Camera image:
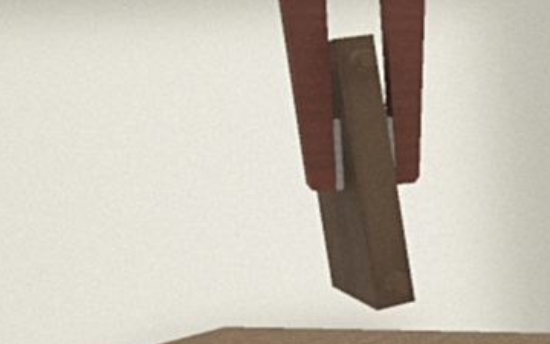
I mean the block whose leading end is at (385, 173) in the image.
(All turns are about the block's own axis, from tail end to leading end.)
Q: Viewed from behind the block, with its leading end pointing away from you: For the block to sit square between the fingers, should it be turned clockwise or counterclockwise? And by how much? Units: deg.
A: 6.0° counterclockwise

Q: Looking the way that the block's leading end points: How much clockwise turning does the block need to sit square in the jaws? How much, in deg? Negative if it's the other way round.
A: -6.0

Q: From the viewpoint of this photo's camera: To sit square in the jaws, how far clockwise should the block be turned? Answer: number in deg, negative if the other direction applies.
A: 6.0
